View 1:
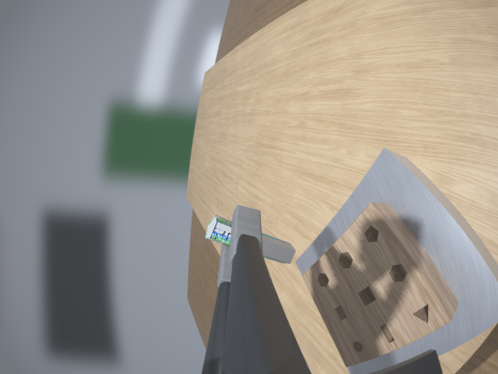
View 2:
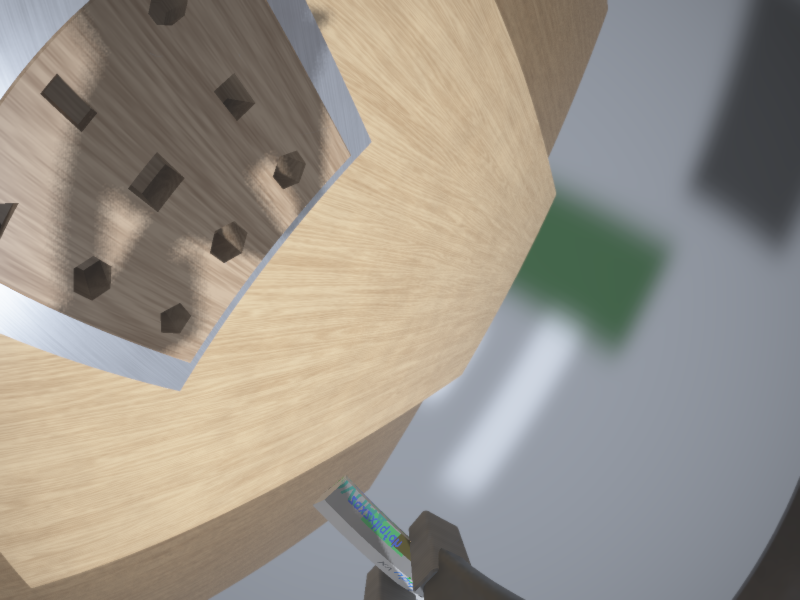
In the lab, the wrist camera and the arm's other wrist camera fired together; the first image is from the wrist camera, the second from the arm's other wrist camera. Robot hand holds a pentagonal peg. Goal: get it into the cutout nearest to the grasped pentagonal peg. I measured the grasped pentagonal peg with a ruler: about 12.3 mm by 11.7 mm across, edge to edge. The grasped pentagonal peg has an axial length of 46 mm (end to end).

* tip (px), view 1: (288, 254)
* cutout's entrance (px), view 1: (371, 234)
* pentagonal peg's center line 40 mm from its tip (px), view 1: (223, 231)
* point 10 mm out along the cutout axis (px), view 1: (365, 236)
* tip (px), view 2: (331, 489)
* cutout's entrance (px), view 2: (174, 319)
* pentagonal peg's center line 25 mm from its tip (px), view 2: (397, 553)
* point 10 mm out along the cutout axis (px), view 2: (184, 334)
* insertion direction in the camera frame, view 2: [-0.77, -0.49, 0.41]
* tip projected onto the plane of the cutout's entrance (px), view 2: (175, 313)
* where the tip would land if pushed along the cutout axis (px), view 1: (370, 237)
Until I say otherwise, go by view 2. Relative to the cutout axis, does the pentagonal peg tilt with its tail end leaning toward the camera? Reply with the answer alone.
no
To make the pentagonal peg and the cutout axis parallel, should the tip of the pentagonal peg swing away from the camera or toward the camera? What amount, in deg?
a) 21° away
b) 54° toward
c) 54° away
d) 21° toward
a
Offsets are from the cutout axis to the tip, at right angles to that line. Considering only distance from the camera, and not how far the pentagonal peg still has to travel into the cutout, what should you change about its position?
Move it farther from the camera
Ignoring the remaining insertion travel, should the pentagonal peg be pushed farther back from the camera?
Yes.
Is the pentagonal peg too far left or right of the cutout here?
right
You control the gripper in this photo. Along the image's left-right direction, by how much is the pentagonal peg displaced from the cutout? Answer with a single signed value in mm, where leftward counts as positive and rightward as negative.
-1.8 mm
